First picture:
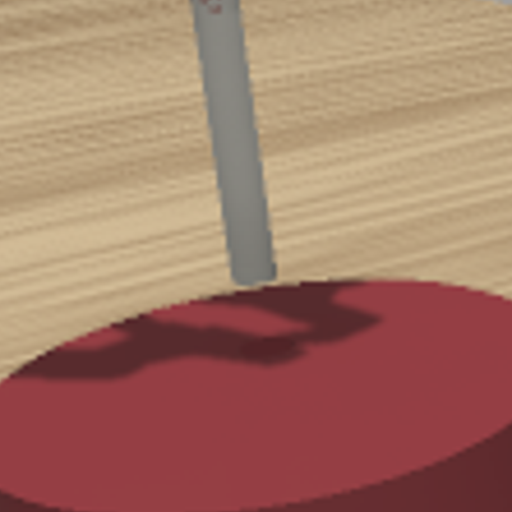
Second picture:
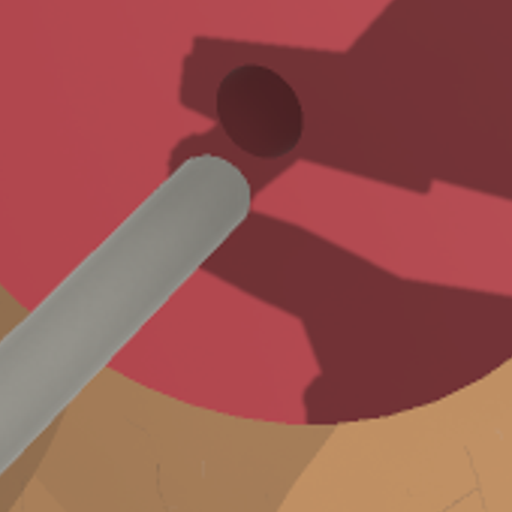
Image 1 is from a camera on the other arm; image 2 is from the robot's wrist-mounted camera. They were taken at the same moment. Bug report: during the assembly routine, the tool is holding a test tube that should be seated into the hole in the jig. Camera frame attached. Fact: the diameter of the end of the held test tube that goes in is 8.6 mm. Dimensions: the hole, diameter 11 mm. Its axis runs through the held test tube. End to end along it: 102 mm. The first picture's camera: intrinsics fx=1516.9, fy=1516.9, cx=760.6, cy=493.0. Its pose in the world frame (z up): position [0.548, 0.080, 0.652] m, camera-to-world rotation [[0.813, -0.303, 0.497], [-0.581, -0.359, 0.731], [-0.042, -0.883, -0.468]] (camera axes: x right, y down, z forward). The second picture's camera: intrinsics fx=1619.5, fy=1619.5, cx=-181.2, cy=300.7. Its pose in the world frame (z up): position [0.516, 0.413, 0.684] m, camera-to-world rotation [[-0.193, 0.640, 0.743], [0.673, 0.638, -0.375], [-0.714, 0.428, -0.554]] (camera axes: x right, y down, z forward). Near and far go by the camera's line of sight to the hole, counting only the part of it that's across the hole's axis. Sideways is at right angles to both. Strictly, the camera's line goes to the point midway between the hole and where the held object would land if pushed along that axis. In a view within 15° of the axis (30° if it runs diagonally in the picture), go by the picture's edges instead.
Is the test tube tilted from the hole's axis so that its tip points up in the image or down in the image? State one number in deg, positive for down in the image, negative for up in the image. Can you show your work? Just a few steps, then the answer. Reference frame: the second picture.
Tip at [217, 187]
30 mm back along its center line: [56, 350]
If it were straight, that would be at [36, 309]
The difference has a component of 46.0 px down in the image
At about 10.46 px/mm, that's 46.0 / 10.46 = 4.4 mm
Its back end leans asin(4.4 / 30) = 8° that way, so its tip points up in the image
Answer: -8
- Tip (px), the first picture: [255, 281]
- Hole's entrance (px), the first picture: [266, 346]
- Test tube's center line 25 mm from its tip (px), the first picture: [236, 151]
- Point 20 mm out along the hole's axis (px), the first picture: [246, 250]
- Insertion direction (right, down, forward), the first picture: [0.04, 0.88, 0.47]
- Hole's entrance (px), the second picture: [258, 112]
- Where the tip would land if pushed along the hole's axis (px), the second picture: [281, 143]
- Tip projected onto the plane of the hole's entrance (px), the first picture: [267, 339]
